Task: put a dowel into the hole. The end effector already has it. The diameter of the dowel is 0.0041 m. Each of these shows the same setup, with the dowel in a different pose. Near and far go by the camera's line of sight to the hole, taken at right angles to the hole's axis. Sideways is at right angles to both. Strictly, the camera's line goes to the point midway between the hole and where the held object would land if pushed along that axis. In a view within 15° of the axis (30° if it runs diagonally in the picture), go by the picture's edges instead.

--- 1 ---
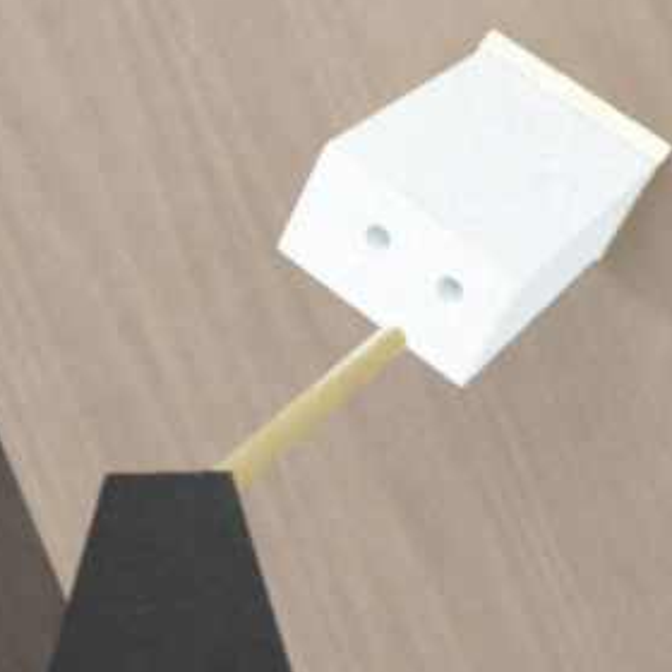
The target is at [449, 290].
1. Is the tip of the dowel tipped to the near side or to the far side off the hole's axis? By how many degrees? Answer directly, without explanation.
0°
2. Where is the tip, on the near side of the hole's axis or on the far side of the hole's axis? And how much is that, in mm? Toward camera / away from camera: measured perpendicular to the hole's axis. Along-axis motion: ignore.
0.0 mm
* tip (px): [394, 336]
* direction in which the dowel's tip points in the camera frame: [0.56, -0.29, 0.77]
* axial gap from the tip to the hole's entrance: 17.3 mm

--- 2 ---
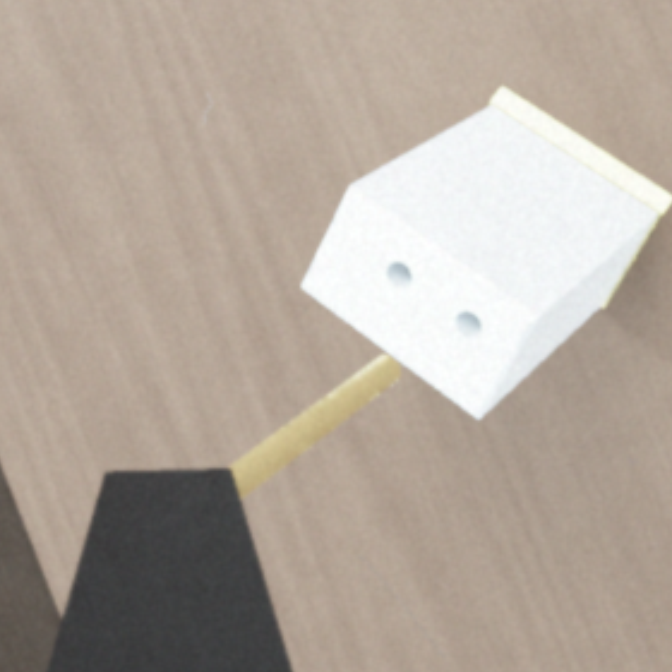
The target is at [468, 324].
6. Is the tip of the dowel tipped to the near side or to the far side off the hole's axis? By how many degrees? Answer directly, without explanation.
1° to the far side
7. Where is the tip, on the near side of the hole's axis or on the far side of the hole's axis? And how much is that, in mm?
2.5 mm to the near side
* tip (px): [388, 368]
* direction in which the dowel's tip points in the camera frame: [0.55, -0.21, 0.81]
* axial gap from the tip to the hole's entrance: 27.1 mm

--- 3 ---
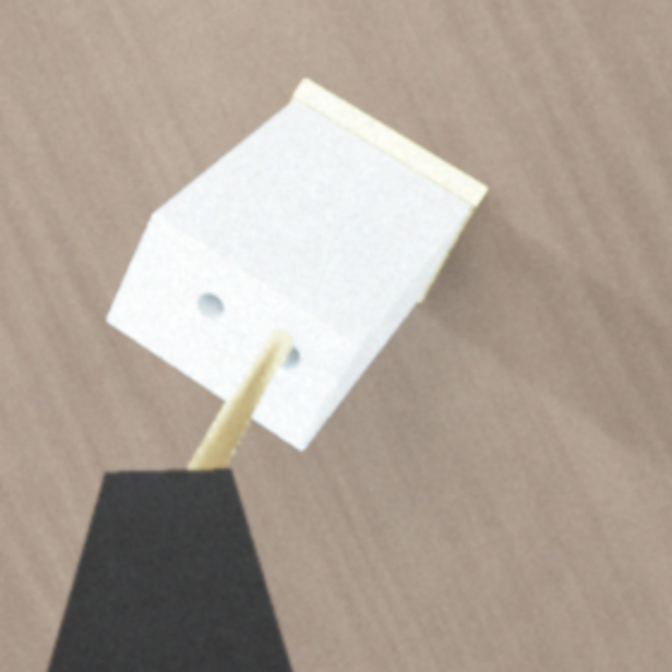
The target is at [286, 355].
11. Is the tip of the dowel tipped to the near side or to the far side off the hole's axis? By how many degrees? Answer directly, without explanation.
9° to the far side
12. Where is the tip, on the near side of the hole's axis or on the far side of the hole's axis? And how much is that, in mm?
2.4 mm to the near side
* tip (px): [280, 339]
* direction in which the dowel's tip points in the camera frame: [0.27, -0.27, 0.92]
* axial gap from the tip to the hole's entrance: 1.4 mm

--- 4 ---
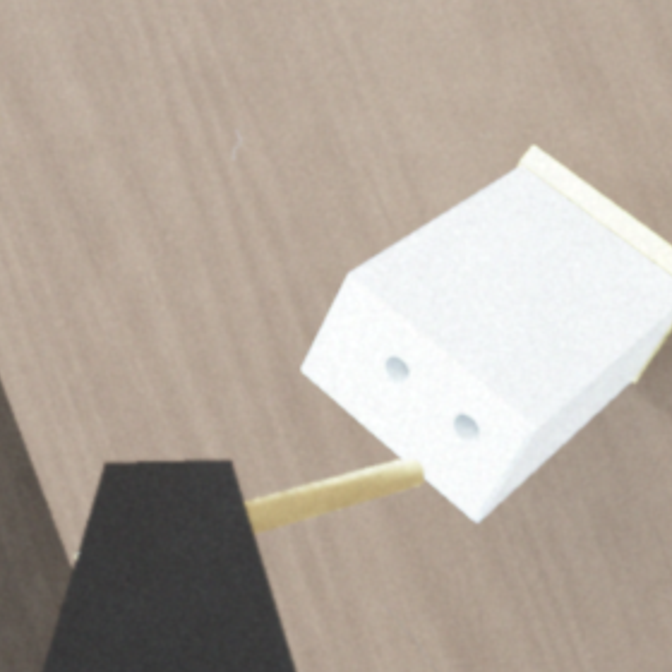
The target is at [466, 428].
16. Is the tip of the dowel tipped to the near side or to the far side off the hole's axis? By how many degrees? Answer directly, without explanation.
14° to the far side
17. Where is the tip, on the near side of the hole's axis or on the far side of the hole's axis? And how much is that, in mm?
0.0 mm
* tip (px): [413, 471]
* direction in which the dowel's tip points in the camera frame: [0.61, 0.04, 0.79]
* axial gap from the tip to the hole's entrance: 14.8 mm

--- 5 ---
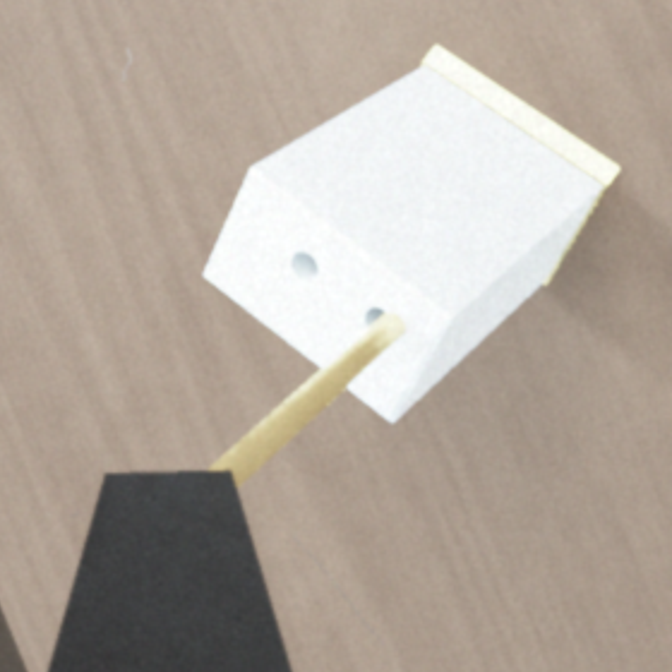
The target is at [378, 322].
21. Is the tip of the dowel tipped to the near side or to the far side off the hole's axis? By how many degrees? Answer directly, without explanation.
1° to the near side
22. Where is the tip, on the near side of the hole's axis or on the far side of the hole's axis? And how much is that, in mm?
2.0 mm to the near side
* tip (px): [393, 324]
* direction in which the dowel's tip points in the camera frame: [0.56, -0.32, 0.76]
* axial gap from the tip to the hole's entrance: 0.2 mm

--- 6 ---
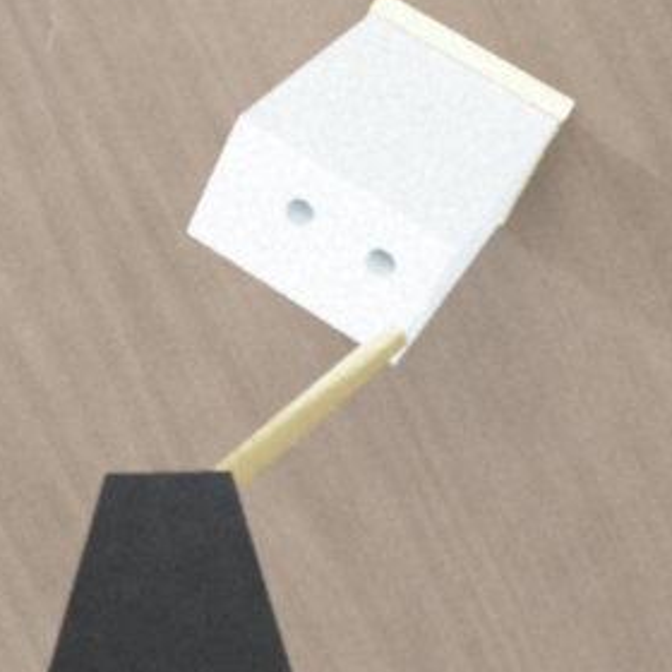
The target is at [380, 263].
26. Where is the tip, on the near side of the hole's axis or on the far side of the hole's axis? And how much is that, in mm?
6.6 mm to the far side
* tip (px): [394, 336]
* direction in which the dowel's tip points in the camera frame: [0.56, -0.29, 0.77]
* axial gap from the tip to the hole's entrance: 2.3 mm

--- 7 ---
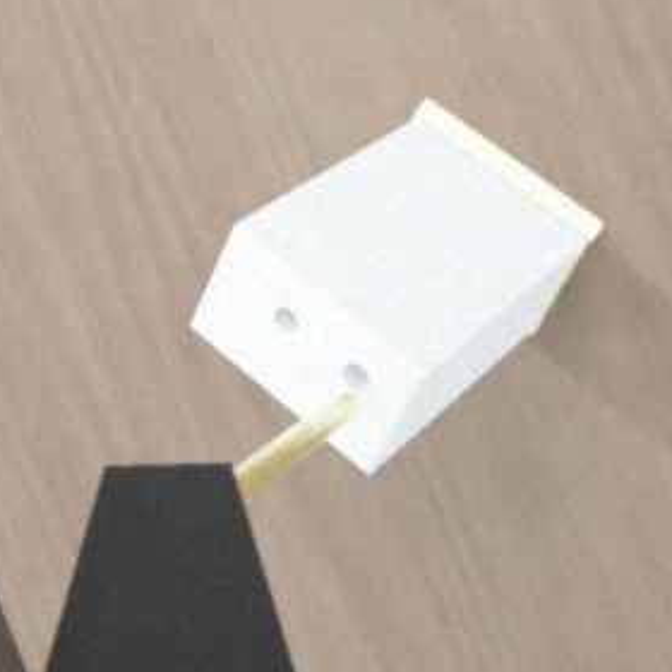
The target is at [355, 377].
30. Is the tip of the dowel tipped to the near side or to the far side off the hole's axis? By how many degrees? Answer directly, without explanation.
15° to the far side
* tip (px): [346, 405]
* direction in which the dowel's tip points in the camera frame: [0.45, -0.11, 0.89]
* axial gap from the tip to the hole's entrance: 3.4 mm

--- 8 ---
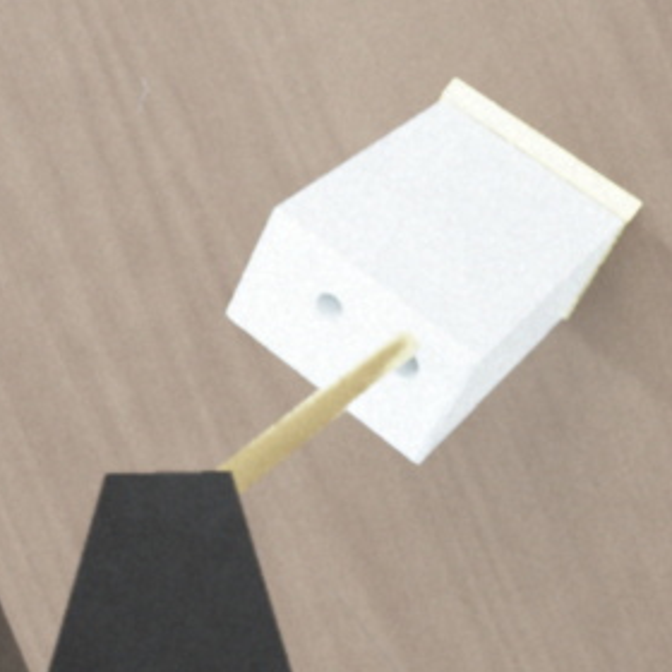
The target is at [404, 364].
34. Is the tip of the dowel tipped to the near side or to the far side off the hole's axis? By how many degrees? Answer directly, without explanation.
1° to the near side
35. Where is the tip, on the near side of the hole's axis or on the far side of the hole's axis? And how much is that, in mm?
3.3 mm to the near side
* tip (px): [407, 341]
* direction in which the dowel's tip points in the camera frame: [0.59, -0.28, 0.75]
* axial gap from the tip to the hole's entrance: 0.2 mm
